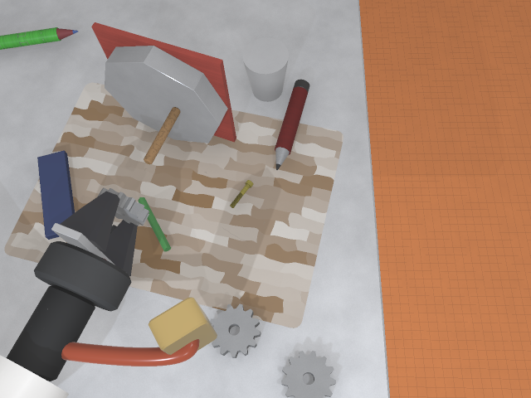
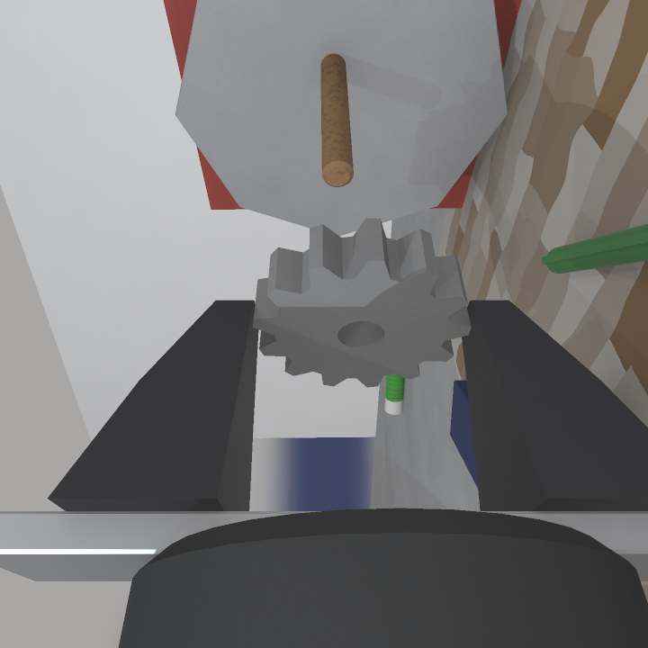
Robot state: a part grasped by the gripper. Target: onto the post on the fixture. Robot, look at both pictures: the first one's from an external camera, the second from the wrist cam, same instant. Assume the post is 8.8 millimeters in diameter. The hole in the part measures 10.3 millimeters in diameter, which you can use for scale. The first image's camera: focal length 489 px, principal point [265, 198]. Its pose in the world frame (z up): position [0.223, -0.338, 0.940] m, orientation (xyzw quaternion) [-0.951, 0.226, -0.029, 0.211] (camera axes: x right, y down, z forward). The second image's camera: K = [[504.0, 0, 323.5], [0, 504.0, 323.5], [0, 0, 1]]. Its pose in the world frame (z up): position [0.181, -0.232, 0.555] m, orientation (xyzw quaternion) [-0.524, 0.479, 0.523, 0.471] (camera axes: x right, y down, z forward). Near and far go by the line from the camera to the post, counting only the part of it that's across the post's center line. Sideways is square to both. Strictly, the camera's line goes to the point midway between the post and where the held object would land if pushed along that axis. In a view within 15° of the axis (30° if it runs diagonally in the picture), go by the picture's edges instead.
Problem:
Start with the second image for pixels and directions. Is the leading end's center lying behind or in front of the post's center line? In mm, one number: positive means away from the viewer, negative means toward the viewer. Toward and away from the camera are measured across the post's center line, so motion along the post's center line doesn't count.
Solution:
+1.9
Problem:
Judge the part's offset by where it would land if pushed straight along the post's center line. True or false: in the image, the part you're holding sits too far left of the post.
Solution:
False
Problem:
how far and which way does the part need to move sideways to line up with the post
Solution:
3.6 mm left
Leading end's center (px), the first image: [125, 201]
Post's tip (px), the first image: [147, 162]
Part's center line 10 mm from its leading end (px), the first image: [120, 211]
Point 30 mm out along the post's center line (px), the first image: [131, 189]
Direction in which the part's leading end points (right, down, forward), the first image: [0.37, -0.85, 0.38]
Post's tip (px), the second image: [337, 176]
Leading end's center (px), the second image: [359, 295]
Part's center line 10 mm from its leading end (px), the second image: [360, 330]
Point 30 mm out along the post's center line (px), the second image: [341, 254]
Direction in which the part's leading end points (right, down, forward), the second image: [0.00, -0.81, 0.59]
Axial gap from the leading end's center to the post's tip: 41.4 mm
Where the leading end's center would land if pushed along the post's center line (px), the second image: [351, 181]
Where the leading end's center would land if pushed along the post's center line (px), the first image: [146, 163]
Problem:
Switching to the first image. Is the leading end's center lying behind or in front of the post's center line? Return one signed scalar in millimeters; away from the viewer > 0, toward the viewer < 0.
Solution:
+4.1
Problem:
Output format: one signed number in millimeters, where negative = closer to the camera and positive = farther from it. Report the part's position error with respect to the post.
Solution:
4.1
